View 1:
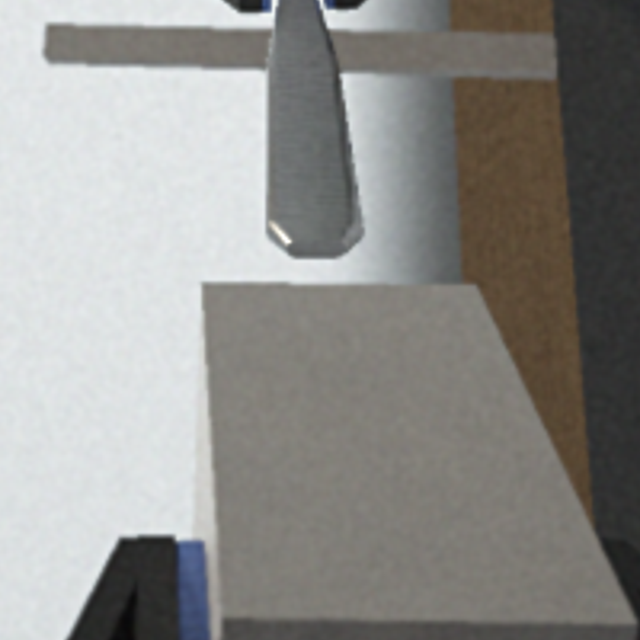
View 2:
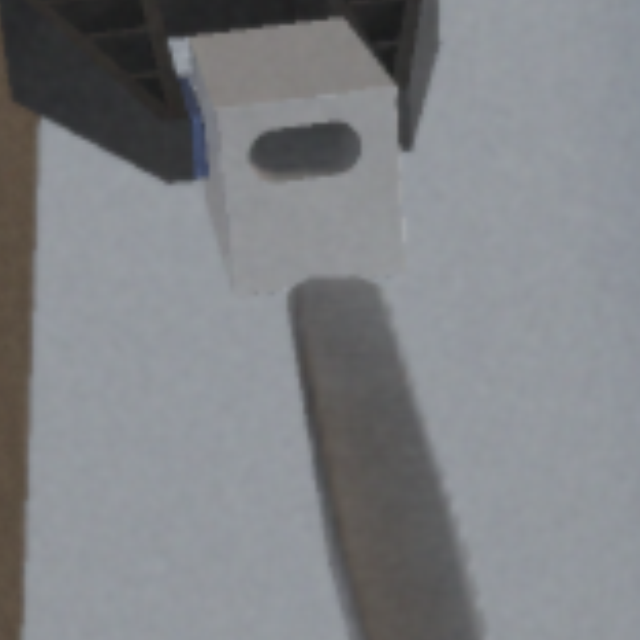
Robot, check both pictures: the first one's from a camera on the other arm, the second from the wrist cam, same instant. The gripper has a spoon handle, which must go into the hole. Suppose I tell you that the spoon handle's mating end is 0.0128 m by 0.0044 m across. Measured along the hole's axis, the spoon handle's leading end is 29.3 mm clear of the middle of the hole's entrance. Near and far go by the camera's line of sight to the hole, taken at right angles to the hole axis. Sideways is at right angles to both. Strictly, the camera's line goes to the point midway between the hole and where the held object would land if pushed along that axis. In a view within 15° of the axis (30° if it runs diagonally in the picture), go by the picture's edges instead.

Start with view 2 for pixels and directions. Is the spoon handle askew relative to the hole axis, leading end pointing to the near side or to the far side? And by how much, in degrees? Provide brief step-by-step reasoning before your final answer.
Leading end at x=334, y=285
50 mm back along its center line: x=390, y=521
If it were straight, that would be at x=441, y=528
The difference has a component of 26.3 px to the near side
At about 8.95 px/mm, that's 26.3 / 8.95 = 2.9 mm
Its back end leans asin(2.9 / 50) = 3° that way, so its leading end points to the far side
=> 3° to the far side
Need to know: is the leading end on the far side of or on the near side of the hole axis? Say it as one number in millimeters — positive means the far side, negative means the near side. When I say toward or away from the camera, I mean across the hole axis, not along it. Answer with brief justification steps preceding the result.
View 2: leading end at x=334, y=285, hole at x=305, y=152
View 1: leading end at x=316, y=249, hole at x=339, y=356
Let g be the gap along the axis, d the offset away from view 2's camera, and s the offset to the right in view 2
s ≈ -4.2 mm
In view 2 it looks 16.8 mm out along the axis: 0.4 g + 0.92 d + 0.02 s = 16.8
In view 1 it looks 12.7 mm out along the axis: 0.62 g - 0.65 d + 0.44 s = 12.7
Solving: g = 29.3 mm, d = 5.6 mm
=> 5.6
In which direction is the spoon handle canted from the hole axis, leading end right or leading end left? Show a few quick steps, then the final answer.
Leading end at x=334, y=285
50 mm back along its center line: x=390, y=521
If it were straight, that would be at x=441, y=528
The difference has a component of 42.5 px left
At about 10.75 px/mm, that's 42.5 / 10.75 = 4.0 mm
Its back end leans asin(4.0 / 50) = 5° that way, so its leading end points right
=> Right
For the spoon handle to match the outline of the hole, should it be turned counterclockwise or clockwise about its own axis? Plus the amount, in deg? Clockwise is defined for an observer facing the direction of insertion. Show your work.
Across its leading end, its midline runs from x=304, y=285 to x=364, y=285
Matched to the hole, that would run from x=304, y=288 to x=363, y=282
So it's rolled about 6° clockwise
=> 6° counterclockwise
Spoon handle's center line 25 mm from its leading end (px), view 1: x=309, y=152
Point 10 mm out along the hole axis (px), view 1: x=324, y=295
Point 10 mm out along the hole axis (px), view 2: x=318, y=178
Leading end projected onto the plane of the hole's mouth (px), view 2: x=294, y=195
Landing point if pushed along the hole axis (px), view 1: x=356, y=412
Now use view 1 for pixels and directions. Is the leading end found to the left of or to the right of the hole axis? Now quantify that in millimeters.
0.3 mm right
